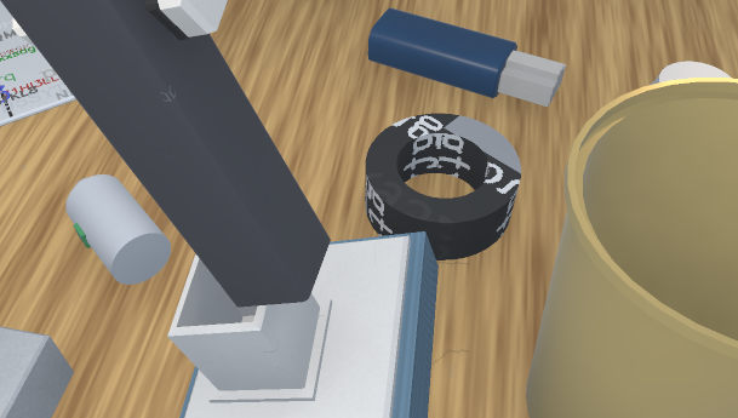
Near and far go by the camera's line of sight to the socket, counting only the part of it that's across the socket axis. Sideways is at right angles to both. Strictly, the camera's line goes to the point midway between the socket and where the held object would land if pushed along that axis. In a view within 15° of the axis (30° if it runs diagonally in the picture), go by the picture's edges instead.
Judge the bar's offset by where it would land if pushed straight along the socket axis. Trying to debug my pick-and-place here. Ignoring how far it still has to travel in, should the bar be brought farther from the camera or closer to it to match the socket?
Farther
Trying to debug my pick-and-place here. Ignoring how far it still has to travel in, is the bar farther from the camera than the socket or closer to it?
Closer
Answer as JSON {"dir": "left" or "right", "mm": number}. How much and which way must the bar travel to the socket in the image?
{"dir": "left", "mm": 10}
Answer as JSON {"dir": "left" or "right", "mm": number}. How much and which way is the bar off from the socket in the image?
{"dir": "right", "mm": 10}
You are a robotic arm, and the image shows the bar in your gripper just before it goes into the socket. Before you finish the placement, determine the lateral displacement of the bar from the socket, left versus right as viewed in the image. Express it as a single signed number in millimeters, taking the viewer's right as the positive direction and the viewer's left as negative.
+10 mm
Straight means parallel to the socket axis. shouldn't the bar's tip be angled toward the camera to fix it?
no
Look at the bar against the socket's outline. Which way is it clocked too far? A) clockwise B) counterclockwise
A
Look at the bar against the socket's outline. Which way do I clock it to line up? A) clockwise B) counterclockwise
B
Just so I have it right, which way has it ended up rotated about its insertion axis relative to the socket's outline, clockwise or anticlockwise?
Clockwise
